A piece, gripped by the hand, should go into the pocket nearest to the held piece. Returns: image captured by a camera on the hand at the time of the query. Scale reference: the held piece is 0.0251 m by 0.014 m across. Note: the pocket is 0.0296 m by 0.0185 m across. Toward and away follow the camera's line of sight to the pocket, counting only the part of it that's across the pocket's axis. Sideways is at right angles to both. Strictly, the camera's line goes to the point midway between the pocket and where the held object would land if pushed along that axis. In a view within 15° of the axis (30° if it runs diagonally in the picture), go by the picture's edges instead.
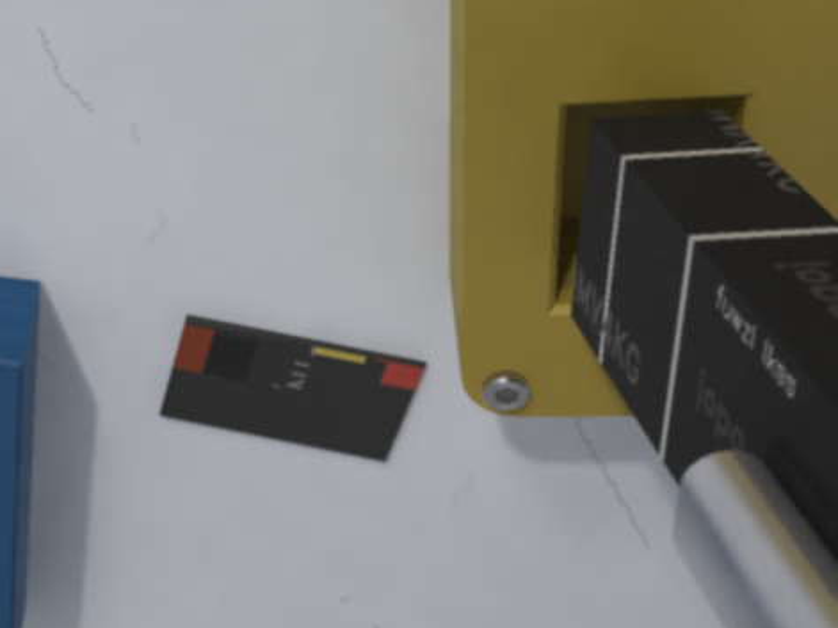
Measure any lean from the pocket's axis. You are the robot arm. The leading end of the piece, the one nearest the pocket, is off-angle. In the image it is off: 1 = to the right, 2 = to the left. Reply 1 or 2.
2
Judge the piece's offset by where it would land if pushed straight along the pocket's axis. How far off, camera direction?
2.5 mm too close to the camera.
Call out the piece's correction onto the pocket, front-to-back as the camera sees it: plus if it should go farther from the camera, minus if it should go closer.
+2.5 mm
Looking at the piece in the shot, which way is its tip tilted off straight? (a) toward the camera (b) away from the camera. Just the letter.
b
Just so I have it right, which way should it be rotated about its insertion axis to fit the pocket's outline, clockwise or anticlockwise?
Anticlockwise
